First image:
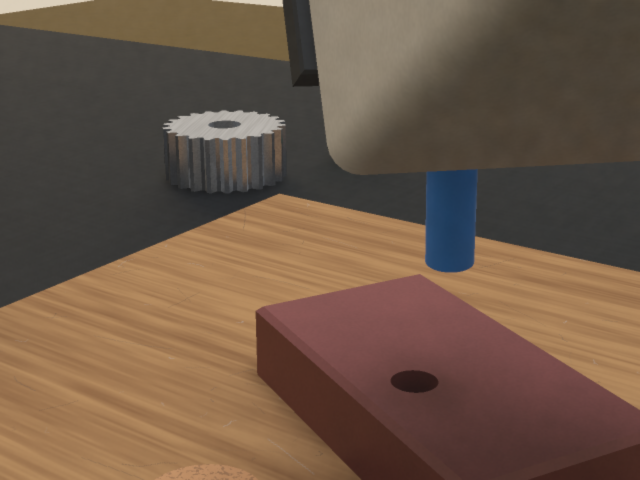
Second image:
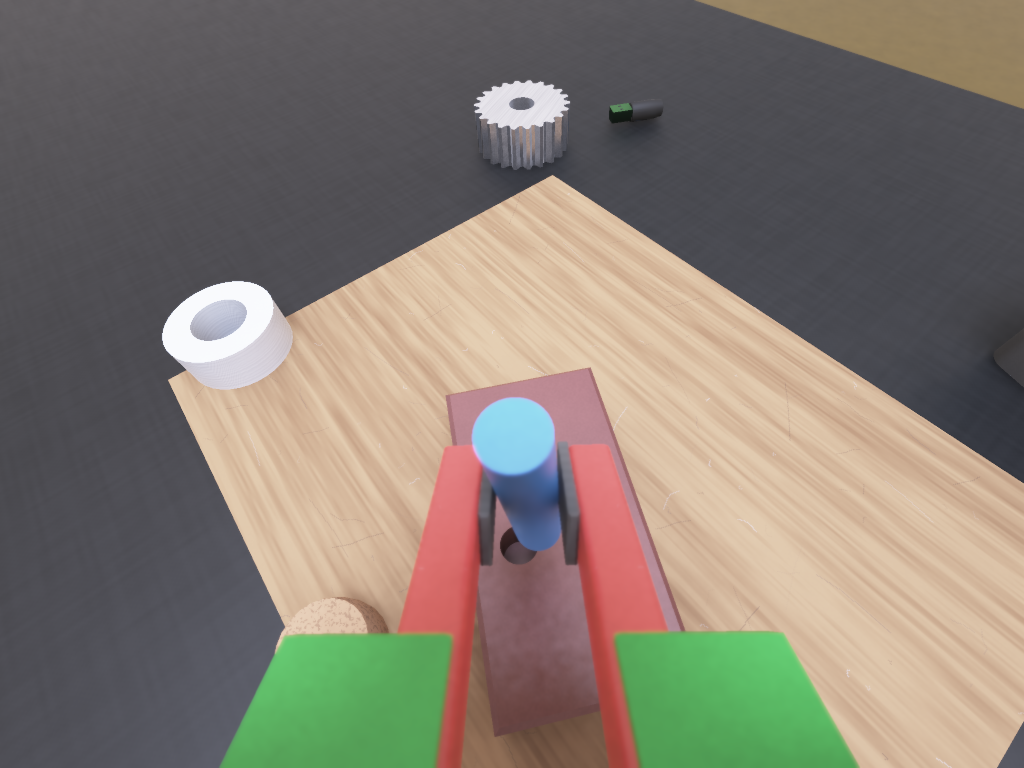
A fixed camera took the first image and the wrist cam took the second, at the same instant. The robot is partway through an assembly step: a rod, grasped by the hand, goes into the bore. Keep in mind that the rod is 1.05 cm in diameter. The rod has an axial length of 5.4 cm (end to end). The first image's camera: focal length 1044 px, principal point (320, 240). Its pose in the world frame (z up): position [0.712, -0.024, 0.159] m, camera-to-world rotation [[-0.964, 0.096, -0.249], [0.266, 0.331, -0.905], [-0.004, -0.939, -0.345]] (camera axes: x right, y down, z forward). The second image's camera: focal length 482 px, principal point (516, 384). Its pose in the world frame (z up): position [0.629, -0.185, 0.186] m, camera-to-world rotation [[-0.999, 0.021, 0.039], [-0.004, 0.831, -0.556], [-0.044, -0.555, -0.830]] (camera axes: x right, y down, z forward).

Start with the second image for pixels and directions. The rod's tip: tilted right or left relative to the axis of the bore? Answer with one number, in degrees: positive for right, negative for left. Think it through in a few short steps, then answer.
Tip at (538, 526)
50 mm back along its center line: (516, 446)
If it were straight, that would be at (535, 416)
The difference has a component of 19.5 px left
At about 7.25 px/mm, that's 19.5 / 7.25 = 2.7 mm
Its upper end leans asin(2.7 / 50) = 3° that way, so its tip points right
Answer: 3
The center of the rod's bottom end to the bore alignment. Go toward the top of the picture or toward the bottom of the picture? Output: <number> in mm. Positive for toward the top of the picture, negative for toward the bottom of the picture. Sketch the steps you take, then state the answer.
Tip at (538, 526), bore at (519, 544)
Gap along the axis ≈ 30.5 mm
Pushed straight in, it lands at (538, 560)
Its miss has a component of 16.3 px toward the bottom of the picture
Scale that way ≈ 3.64 px/mm
Offset = 16.3 / 3.64 = 4.5 mm
Answer: 4.5
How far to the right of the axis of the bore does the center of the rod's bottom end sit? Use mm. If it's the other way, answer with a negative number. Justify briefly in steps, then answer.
Tip at (538, 526), bore at (519, 544)
Gap along the axis ≈ 30.5 mm
Pushed straight in, it lands at (538, 560)
Its miss has a component of 19.6 px right
Scale that way ≈ 3.55 px/mm
Offset = 19.6 / 3.55 = 5.5 mm
Answer: 5.5
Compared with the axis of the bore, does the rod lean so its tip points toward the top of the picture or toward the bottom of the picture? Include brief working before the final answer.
Tip at (538, 526)
50 mm back along its center line: (516, 446)
If it were straight, that would be at (535, 416)
The difference has a component of 29.1 px toward the bottom of the picture
At about 6.41 px/mm, that's 29.1 / 6.41 = 4.5 mm
Its upper end leans asin(4.5 / 50) = 5° that way, so its tip points toward the top of the picture
Answer: up
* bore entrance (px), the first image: (414, 381)
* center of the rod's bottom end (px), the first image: (449, 261)
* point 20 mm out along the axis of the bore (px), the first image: (416, 300)
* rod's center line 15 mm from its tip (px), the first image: (451, 197)
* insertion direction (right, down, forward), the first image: [0.00, 0.94, 0.35]
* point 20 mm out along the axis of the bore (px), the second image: (515, 522)
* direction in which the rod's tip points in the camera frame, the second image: [0.10, 0.48, 0.87]
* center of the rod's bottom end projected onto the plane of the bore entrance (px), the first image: (444, 387)
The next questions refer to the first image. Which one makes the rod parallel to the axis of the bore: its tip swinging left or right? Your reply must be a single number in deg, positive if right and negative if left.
-1
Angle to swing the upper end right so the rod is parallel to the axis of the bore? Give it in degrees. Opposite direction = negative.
1
